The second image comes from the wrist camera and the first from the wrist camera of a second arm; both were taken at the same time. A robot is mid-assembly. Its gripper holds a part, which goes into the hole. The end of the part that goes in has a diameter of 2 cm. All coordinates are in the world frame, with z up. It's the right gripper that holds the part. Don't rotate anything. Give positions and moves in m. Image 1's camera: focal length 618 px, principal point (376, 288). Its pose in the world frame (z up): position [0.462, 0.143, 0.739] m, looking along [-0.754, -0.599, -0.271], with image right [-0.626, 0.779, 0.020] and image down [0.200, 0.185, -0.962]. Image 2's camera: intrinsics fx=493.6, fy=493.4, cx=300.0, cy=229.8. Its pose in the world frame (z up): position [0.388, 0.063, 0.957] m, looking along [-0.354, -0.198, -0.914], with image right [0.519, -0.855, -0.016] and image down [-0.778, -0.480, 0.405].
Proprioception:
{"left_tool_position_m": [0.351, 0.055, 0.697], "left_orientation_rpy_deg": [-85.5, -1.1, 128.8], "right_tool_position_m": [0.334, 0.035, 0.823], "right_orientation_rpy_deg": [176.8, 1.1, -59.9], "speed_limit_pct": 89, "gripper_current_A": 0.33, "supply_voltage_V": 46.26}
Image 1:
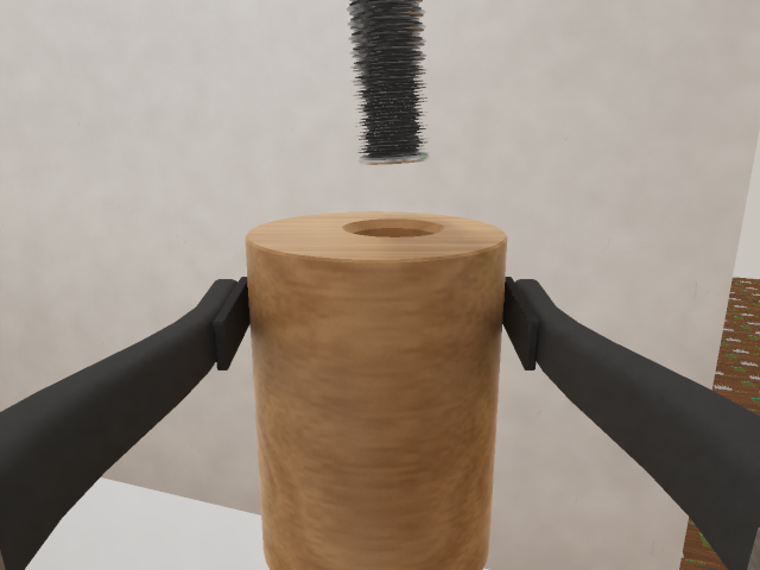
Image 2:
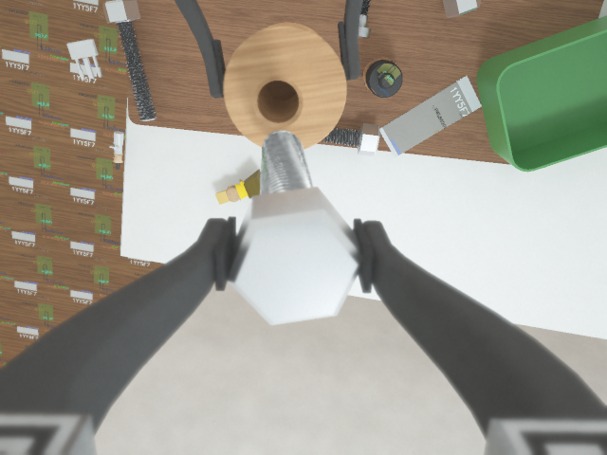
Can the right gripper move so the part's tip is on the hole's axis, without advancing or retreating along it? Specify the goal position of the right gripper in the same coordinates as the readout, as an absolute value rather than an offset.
[0.350, 0.047, 0.823]

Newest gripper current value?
0.33 A
